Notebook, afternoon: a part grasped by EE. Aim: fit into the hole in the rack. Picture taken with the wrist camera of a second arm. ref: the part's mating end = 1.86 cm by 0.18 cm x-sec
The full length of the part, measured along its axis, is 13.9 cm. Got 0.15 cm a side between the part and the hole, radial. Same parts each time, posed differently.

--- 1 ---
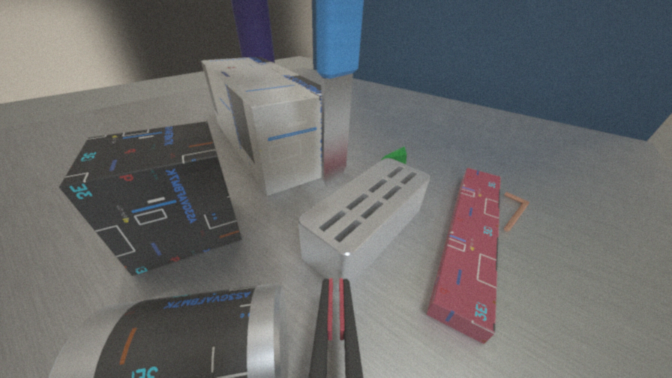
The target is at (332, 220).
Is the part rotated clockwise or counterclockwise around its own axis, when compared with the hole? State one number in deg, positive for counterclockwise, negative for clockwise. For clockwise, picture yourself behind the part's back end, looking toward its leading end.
0.0
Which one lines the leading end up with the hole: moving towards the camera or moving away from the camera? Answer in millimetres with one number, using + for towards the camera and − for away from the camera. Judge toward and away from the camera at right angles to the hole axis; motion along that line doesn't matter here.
0.0
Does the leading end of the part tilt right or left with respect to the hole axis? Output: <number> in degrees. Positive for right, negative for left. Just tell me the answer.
0.0

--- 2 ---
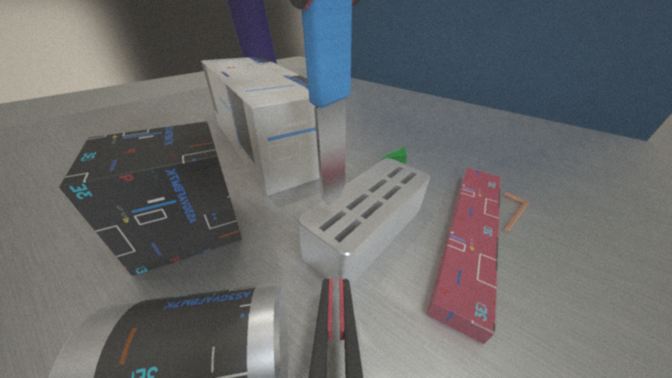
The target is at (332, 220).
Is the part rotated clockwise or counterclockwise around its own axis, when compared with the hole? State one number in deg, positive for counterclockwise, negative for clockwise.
0.0
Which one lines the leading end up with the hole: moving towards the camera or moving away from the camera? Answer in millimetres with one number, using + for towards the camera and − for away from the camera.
-3.5
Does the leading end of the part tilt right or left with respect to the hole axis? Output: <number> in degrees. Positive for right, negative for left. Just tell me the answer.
3.2

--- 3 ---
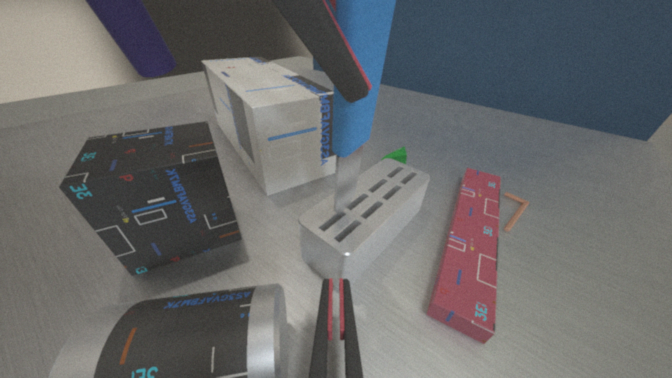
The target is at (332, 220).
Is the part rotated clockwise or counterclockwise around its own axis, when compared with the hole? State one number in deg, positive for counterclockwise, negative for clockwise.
-1.0
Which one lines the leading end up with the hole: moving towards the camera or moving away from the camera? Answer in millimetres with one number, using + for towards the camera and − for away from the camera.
8.2
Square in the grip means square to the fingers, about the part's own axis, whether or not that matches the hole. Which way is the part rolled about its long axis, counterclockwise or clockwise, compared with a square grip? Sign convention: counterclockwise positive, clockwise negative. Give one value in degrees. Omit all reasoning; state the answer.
-25.9

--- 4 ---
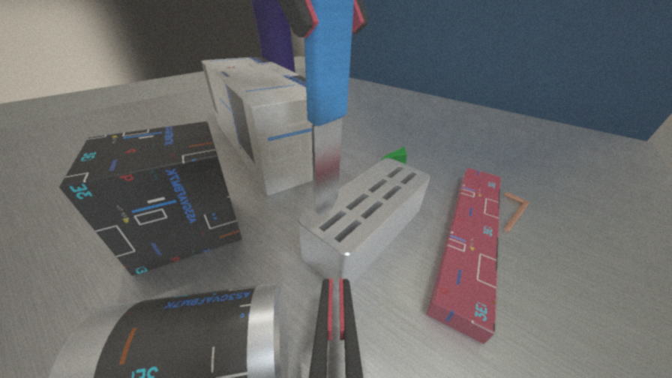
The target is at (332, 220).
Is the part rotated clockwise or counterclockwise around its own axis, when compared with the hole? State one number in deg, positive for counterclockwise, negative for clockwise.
-1.0
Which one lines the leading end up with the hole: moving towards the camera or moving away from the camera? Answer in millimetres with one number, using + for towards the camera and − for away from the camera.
-4.3
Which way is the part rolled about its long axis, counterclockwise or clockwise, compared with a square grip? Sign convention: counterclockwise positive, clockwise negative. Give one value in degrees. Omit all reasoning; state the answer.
4.1
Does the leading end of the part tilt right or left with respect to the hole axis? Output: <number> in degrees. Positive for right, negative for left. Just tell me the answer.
0.0

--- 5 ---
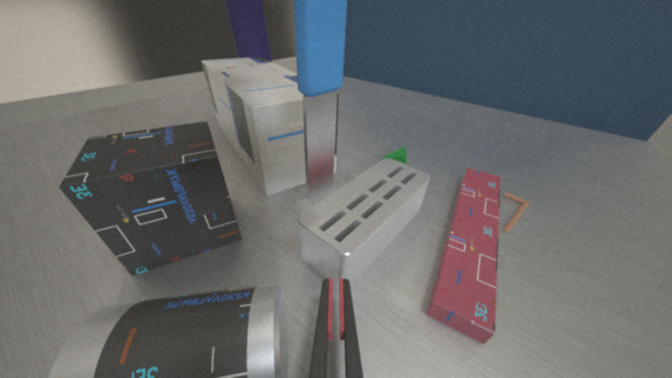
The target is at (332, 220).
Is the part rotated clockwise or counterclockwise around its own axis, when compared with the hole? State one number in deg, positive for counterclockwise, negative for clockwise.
0.0
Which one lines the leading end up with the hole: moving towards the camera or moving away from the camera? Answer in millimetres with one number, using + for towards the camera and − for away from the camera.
-9.2
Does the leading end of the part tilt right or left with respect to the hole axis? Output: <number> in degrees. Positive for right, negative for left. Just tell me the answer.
-0.5

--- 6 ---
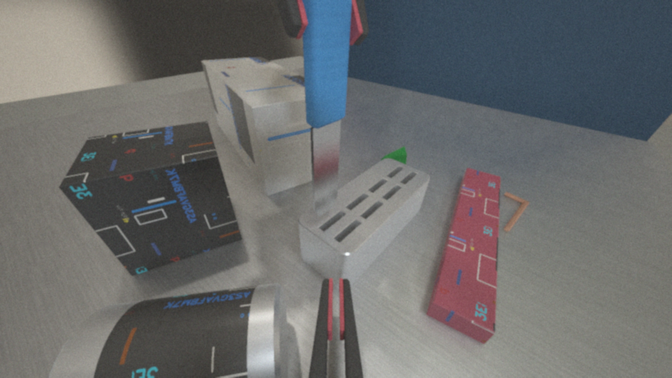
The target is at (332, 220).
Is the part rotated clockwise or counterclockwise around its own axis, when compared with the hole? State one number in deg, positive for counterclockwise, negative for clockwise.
-1.8
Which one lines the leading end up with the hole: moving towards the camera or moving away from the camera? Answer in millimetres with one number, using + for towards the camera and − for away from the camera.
-1.6
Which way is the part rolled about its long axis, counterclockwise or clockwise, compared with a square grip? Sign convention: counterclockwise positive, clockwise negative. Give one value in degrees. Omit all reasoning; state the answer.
17.8
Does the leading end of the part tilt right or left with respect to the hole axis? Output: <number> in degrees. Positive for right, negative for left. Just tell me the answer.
0.0

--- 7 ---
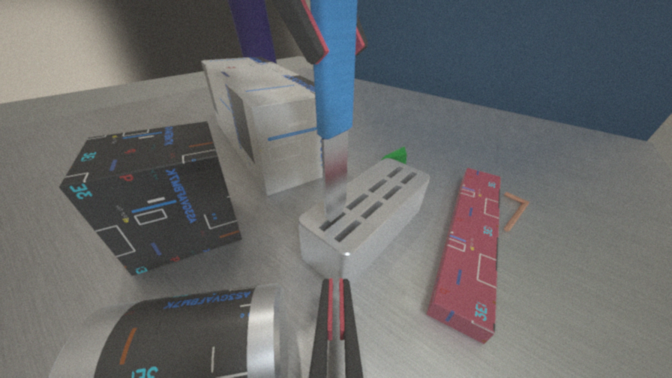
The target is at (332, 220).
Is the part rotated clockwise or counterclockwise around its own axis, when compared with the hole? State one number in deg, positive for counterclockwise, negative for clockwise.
0.0
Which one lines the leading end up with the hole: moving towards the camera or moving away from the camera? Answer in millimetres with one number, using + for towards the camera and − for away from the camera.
0.9
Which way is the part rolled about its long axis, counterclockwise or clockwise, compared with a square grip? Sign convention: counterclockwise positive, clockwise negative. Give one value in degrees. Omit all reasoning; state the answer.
0.0
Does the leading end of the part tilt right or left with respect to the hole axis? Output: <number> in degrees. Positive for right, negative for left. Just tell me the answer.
2.2

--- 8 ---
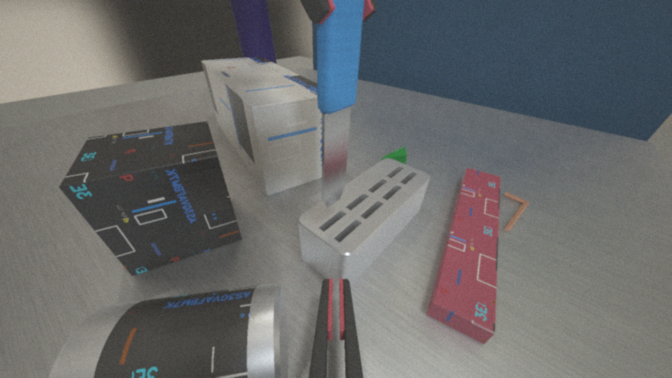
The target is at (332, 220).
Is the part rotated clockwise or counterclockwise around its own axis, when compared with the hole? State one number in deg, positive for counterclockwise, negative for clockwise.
0.0
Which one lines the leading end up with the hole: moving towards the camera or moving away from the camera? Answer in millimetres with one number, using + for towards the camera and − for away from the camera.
0.0
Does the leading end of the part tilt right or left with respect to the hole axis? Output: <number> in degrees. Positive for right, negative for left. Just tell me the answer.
0.0
